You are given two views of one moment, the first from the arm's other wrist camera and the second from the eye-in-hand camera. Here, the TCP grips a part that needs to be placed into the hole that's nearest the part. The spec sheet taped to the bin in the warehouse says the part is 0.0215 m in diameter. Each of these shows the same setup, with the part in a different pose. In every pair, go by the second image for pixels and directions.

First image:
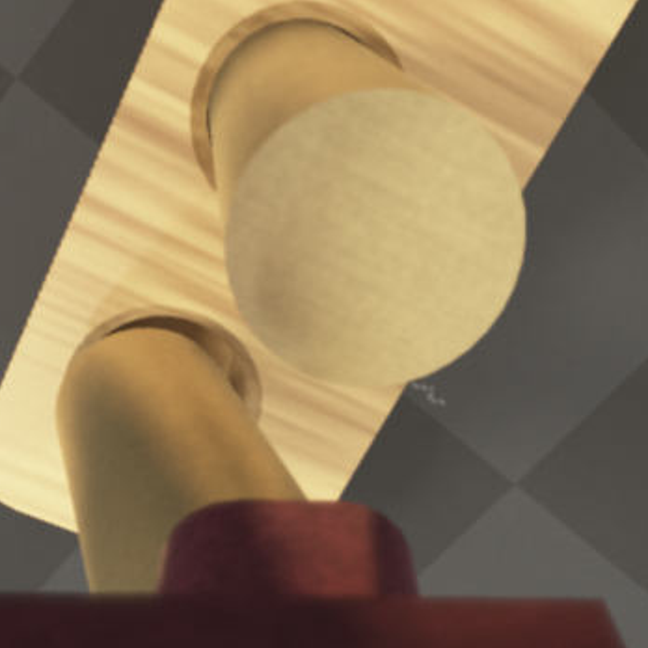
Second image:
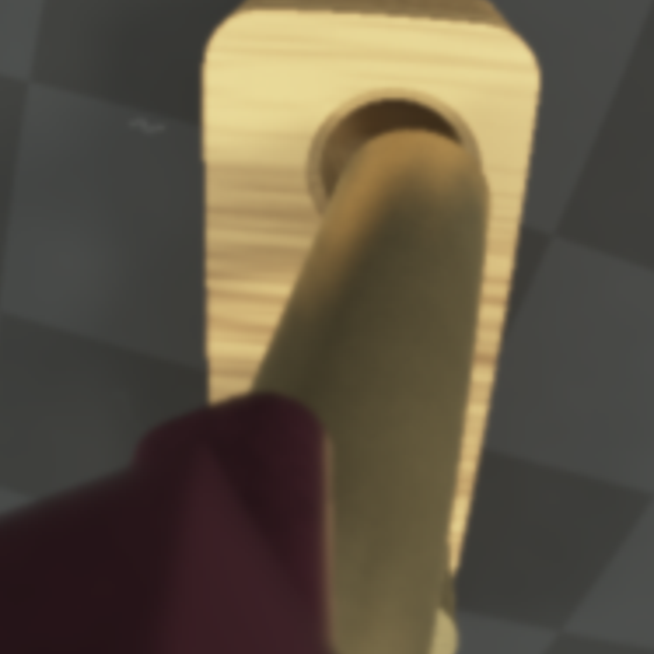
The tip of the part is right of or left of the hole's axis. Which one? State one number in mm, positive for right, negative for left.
3
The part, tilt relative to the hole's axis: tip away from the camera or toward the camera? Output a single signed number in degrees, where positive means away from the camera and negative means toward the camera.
-6.4
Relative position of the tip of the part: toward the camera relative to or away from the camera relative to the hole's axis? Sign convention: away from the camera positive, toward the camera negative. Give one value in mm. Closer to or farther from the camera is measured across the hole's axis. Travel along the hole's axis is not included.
1

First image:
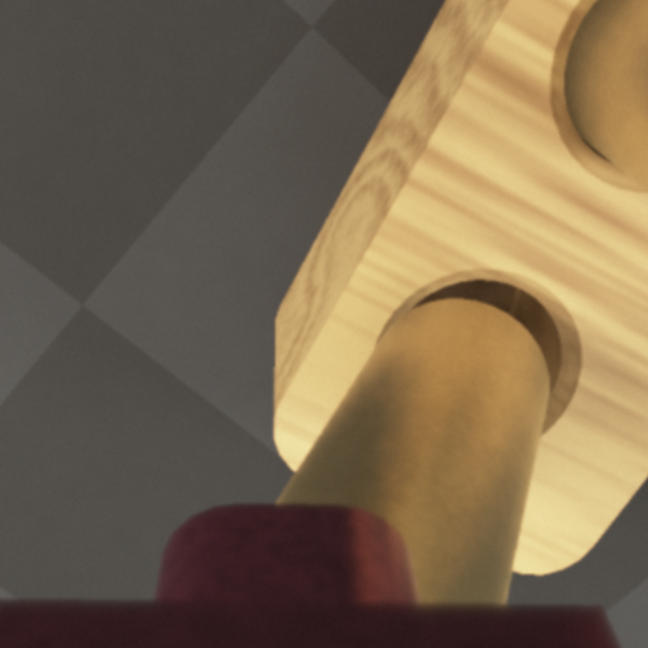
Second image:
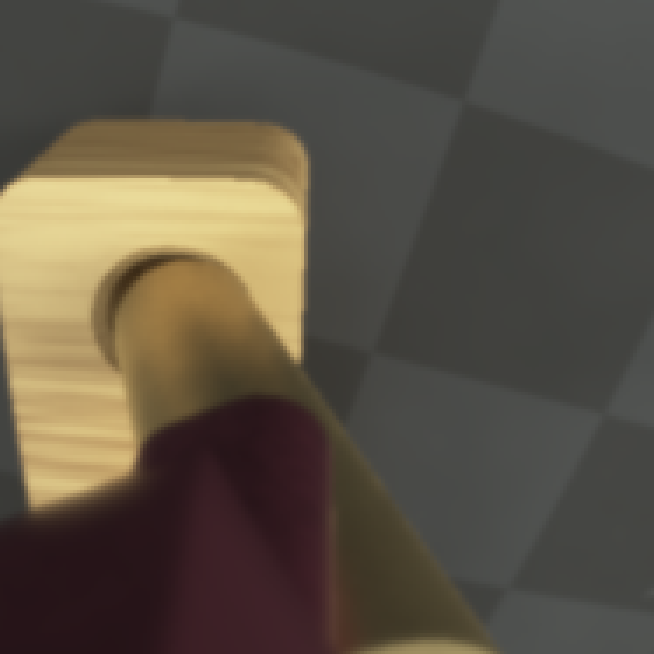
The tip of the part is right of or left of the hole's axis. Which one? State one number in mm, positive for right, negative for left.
2
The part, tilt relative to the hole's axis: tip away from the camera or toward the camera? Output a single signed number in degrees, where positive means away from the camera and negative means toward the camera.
11.7
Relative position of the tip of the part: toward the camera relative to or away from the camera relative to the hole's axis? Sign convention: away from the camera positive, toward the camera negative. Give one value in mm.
-2
